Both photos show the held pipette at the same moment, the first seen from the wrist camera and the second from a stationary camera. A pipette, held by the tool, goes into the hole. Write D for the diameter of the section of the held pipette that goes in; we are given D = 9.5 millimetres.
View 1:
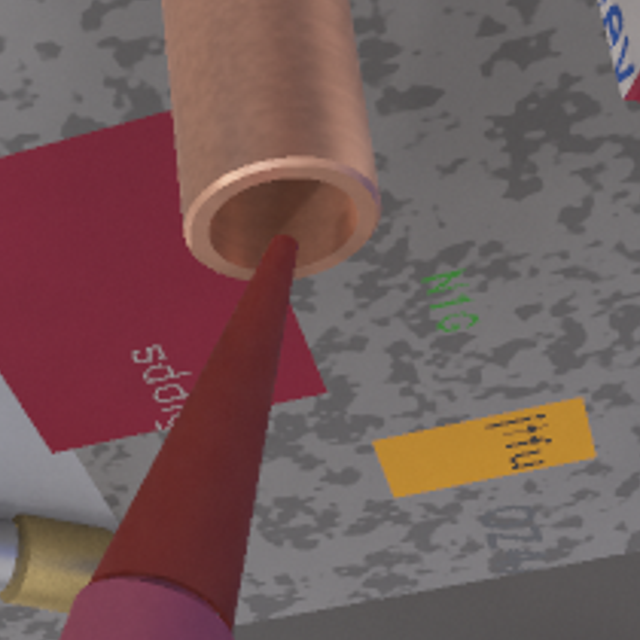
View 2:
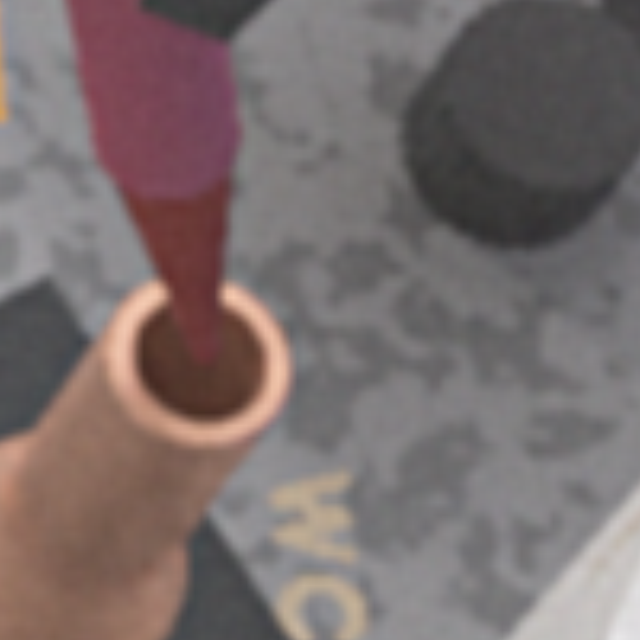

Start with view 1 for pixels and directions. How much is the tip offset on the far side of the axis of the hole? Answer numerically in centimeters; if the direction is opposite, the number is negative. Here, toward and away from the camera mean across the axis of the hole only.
0.01

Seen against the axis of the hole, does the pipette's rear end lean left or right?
left

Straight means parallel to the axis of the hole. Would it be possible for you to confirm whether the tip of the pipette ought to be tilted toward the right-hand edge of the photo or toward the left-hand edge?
It ought to be tilted toward the left-hand edge.

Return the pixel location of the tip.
[285, 243]

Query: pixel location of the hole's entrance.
[282, 225]

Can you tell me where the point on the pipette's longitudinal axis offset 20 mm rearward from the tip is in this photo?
[206, 471]

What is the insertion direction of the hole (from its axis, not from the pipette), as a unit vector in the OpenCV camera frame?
[0.01, -0.86, 0.51]

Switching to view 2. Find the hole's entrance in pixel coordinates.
[200, 359]

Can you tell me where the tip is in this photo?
[205, 352]

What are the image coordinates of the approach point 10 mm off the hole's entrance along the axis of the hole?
[236, 309]

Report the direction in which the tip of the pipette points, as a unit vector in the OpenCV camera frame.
[0.27, 0.54, 0.80]

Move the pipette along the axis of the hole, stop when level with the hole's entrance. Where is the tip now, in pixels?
[200, 360]

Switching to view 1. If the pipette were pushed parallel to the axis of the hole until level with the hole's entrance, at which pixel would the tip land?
[282, 226]
